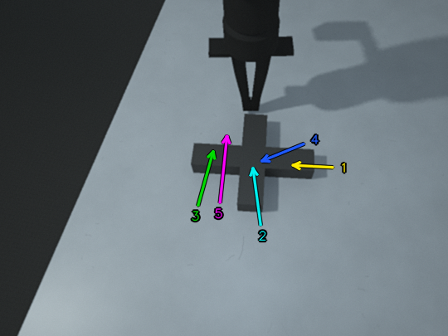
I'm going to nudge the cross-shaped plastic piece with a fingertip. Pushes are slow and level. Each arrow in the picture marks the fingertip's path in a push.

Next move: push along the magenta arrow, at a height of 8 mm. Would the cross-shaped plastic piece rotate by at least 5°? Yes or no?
Yes
